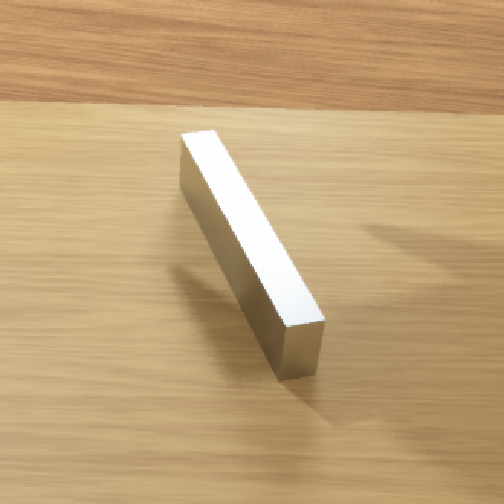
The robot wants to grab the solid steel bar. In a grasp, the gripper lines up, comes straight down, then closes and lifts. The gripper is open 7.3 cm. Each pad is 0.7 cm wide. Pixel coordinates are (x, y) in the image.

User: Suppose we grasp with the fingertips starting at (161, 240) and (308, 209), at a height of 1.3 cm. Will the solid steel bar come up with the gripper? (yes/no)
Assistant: yes
